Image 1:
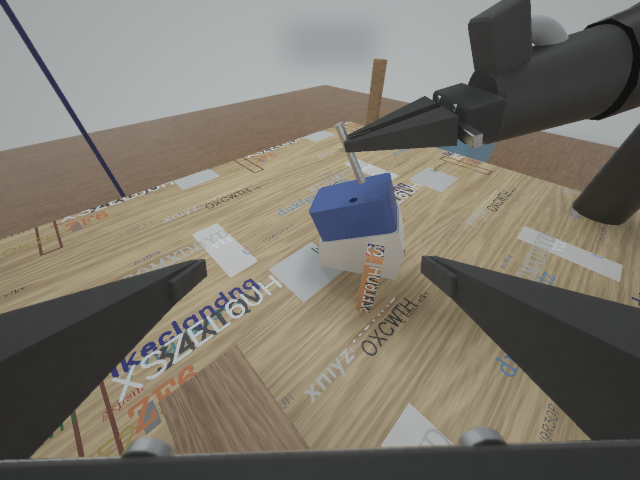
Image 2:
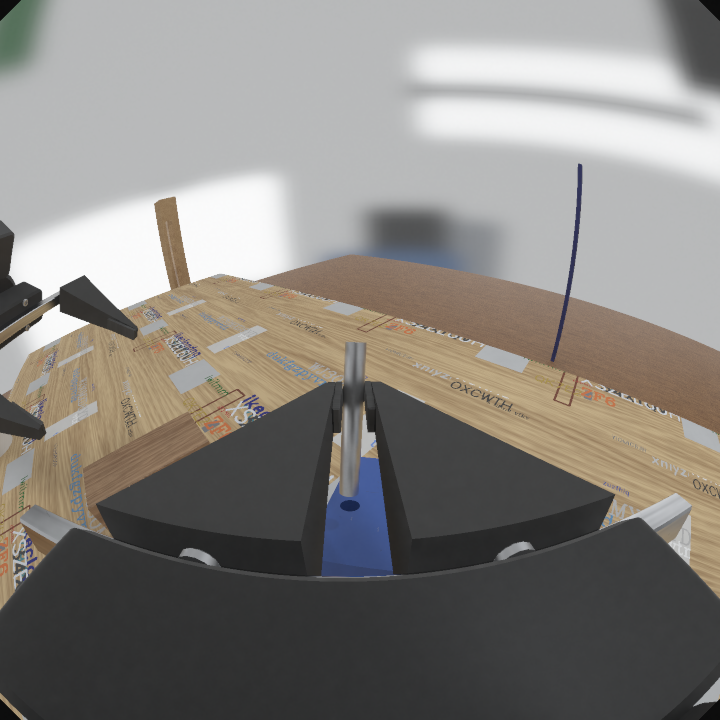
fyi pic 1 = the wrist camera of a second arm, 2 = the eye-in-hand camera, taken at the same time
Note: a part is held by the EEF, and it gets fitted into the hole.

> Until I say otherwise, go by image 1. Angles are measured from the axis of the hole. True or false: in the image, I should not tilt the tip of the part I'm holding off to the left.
False

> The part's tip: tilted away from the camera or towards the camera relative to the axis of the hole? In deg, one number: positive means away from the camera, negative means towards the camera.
-2

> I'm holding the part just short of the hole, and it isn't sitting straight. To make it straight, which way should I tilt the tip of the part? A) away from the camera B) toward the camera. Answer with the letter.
A

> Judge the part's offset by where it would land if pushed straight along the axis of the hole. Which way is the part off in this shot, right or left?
It's off to the right.

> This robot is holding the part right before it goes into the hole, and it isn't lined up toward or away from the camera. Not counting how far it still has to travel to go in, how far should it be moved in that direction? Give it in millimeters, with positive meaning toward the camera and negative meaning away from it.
-1.1 mm
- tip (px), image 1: (361, 181)
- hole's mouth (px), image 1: (353, 200)
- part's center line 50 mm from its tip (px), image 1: (341, 132)
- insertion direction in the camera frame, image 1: [0.35, 0.75, 0.57]
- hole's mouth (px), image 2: (349, 505)
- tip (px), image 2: (349, 492)
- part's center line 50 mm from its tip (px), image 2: (355, 363)
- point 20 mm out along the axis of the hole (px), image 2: (350, 467)
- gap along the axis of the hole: 16.5 mm
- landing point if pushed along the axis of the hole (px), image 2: (348, 524)
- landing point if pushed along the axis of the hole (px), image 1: (366, 196)
